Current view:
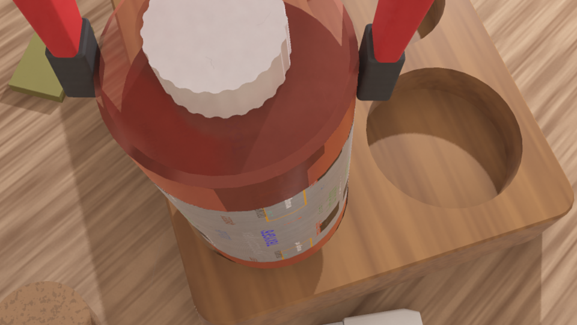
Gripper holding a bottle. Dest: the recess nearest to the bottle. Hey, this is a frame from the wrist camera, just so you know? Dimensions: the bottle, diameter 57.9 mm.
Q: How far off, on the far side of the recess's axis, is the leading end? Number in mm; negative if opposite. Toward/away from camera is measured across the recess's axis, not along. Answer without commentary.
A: -5.9
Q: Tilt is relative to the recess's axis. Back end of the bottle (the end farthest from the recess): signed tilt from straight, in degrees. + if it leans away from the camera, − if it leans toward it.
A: -6°
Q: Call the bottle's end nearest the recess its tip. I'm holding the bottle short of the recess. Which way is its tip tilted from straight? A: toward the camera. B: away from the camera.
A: B
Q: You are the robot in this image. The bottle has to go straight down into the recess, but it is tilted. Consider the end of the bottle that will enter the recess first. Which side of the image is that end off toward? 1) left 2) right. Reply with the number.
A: 2
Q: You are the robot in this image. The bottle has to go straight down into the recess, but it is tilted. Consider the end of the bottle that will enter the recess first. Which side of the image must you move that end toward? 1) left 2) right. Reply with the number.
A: 1
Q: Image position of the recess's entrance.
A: (265, 185)
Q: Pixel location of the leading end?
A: (269, 192)
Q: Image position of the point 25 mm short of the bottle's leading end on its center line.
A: (262, 171)
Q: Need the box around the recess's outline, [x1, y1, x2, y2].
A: [181, 112, 348, 267]
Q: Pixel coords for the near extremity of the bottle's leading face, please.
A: (265, 263)
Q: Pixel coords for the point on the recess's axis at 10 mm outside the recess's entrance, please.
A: (265, 175)
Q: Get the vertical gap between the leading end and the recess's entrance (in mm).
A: 8.1
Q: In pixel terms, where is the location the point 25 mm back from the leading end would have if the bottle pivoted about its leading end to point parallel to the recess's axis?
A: (271, 164)
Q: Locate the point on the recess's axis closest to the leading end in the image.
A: (265, 177)
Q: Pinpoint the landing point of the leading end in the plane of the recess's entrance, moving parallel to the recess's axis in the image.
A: (268, 200)
